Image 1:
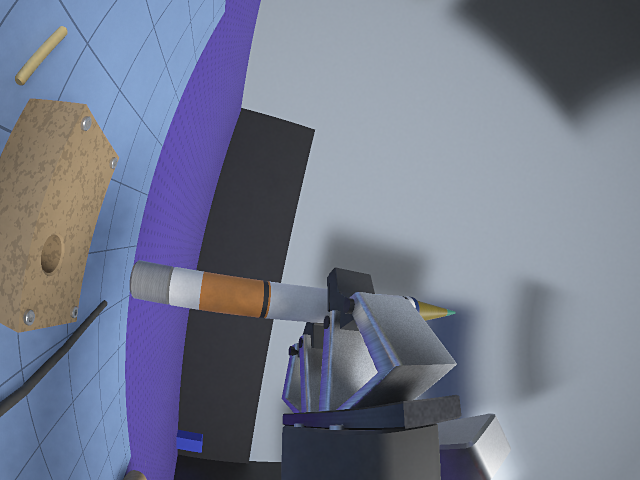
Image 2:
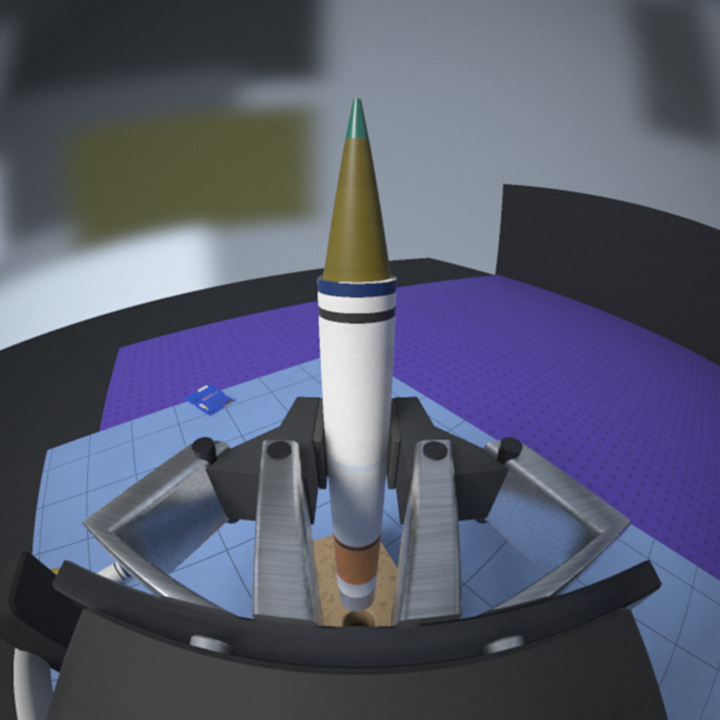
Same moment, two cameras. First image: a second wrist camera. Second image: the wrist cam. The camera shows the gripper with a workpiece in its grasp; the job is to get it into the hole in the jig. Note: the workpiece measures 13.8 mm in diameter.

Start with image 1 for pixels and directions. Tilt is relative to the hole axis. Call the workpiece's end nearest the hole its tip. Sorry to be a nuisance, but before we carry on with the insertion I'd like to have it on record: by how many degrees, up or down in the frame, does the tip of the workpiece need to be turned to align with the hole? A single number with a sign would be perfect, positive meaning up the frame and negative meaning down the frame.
+3.7°

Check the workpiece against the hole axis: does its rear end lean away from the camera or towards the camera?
away

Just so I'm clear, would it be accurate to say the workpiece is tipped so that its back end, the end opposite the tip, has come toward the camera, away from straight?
No

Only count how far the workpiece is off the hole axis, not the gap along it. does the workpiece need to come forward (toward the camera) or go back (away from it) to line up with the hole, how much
back, 1.1 mm

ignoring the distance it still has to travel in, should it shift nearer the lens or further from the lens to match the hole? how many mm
further from the lens, 1.1 mm
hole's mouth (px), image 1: (53, 254)
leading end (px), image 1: (134, 278)
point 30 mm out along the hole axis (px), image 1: (113, 274)
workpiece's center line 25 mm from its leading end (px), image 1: (199, 290)
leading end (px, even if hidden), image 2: (357, 597)
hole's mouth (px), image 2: (359, 622)
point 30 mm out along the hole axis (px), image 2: (359, 604)
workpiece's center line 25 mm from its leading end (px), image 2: (357, 568)
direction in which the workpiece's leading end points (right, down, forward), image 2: [0.00, 0.91, 0.41]
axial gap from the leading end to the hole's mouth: 39.2 mm
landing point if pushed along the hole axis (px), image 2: (357, 622)
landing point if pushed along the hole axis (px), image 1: (52, 252)
